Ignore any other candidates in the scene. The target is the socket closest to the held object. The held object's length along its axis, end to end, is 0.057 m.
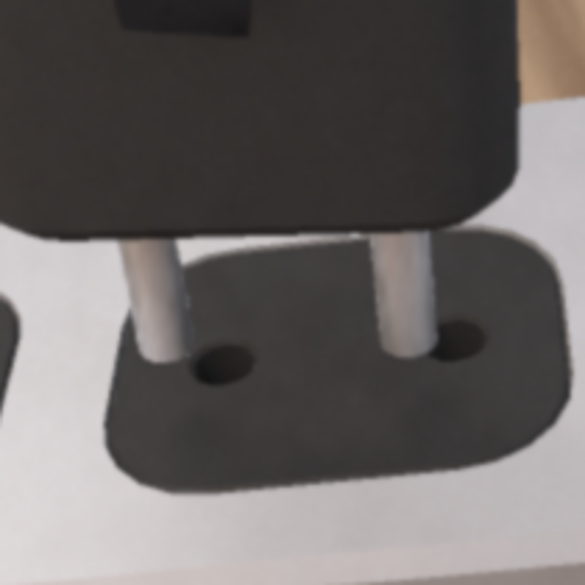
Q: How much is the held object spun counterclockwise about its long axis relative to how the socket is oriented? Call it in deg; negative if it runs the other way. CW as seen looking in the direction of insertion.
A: -3
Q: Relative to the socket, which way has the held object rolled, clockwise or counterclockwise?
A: clockwise
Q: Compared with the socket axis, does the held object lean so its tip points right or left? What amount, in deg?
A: 5 degrees left
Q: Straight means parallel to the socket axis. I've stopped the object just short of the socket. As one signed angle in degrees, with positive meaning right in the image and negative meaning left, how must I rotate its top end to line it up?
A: -5°
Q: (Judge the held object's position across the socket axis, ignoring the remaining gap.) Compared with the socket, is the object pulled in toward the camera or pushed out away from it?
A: Pulled in
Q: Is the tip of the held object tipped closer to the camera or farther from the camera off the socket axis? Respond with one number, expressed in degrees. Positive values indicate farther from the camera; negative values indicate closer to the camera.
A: -5
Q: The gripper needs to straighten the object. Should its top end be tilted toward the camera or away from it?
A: toward
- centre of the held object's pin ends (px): [288, 348]
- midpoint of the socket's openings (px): [338, 349]
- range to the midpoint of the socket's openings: 13.5 cm
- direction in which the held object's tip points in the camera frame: [0.06, 0.79, 0.61]
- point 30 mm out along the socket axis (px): [266, 26]
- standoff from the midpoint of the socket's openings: 4.0 mm
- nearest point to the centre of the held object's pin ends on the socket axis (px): [329, 312]
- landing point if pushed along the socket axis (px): [297, 385]
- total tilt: 7 degrees
